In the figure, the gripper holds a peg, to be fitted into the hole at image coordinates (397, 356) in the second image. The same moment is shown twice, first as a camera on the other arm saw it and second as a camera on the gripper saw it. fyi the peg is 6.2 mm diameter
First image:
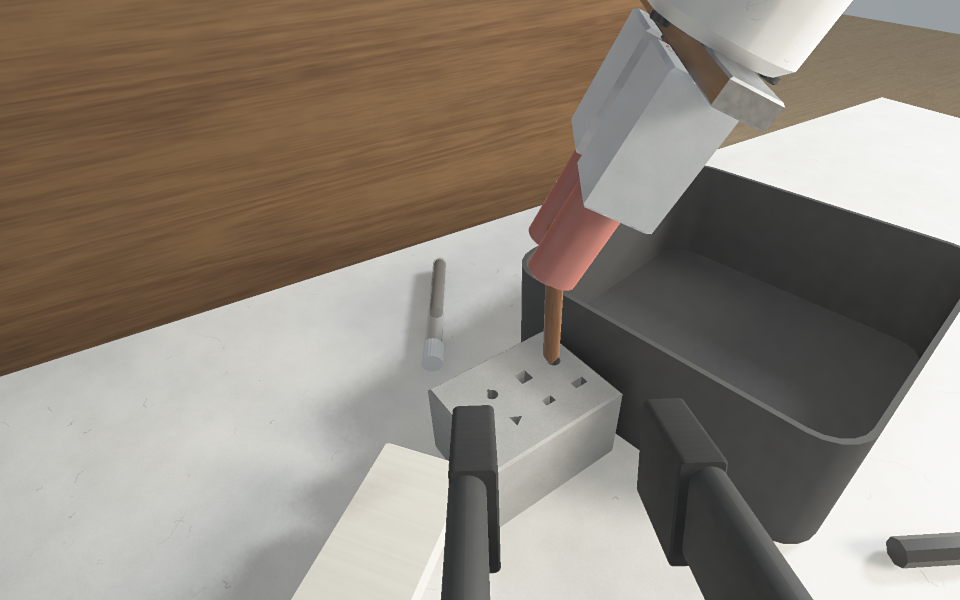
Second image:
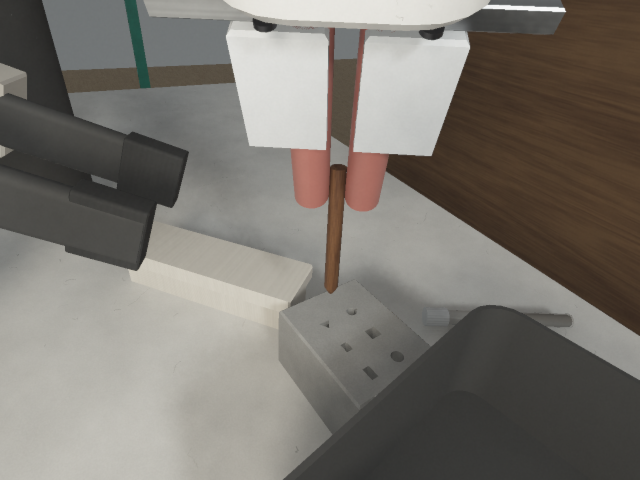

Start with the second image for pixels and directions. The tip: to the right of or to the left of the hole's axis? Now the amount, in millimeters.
left, 35.8 mm
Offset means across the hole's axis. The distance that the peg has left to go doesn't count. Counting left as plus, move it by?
-35.8 mm
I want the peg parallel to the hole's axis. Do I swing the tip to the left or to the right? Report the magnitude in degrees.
left, 2 degrees
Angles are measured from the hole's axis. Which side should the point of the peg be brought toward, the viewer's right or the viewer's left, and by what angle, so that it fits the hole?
The viewer's left, 2°
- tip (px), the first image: (550, 361)
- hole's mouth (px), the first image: (553, 360)
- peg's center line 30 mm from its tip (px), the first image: (553, 301)
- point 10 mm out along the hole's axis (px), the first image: (554, 345)
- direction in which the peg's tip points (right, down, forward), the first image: [0.05, 0.77, 0.64]
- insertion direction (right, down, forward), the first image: [0.04, 0.79, 0.62]
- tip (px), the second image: (330, 292)
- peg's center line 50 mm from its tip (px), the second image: (336, 193)
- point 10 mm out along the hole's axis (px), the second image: (400, 342)
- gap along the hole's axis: 34.6 mm
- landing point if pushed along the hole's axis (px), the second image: (325, 343)
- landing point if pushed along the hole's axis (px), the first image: (547, 419)
